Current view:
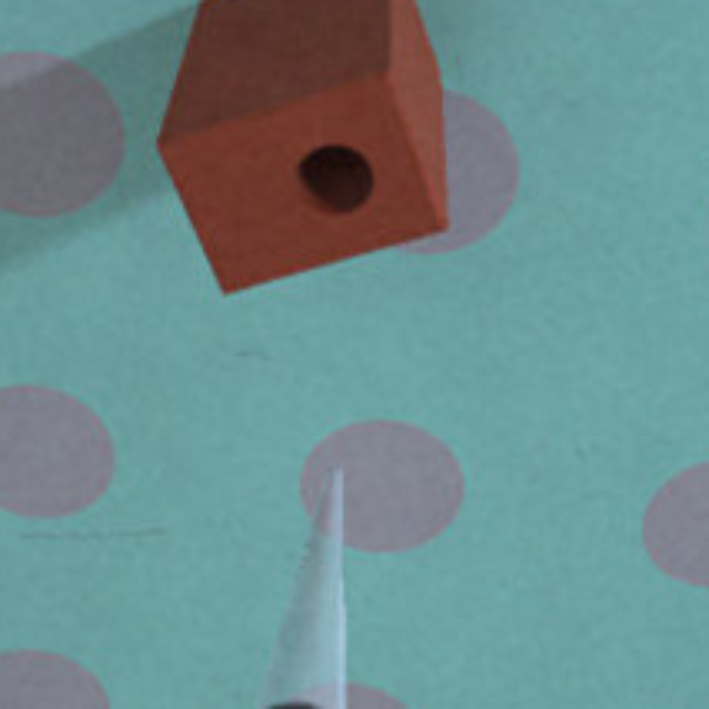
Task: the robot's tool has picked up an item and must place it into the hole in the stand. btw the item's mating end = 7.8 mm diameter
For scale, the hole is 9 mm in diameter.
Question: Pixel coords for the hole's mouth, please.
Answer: [334, 180]
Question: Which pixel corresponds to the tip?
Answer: [334, 474]
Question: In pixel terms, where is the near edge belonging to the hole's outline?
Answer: [337, 144]
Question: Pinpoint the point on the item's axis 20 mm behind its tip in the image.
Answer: [321, 569]
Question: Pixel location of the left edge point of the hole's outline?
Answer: [295, 177]
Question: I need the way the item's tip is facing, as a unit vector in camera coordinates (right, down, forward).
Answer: [0.09, -0.51, 0.86]
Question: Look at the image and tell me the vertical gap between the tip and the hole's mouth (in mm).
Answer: 30.1
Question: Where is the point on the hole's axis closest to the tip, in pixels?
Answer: [323, 312]
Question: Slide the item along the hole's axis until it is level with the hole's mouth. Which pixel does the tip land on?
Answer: [343, 327]
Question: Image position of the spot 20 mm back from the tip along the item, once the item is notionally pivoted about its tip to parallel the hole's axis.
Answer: [326, 595]
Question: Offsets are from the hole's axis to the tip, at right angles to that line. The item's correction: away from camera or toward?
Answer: Toward the camera.
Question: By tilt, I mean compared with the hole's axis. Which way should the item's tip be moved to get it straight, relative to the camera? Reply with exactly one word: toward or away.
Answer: toward
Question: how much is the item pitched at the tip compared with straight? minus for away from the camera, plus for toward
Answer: -8°
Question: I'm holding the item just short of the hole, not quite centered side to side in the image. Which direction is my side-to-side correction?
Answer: Leftward.
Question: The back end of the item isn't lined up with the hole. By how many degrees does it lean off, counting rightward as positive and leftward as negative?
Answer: -2°
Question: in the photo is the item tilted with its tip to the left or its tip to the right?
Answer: right
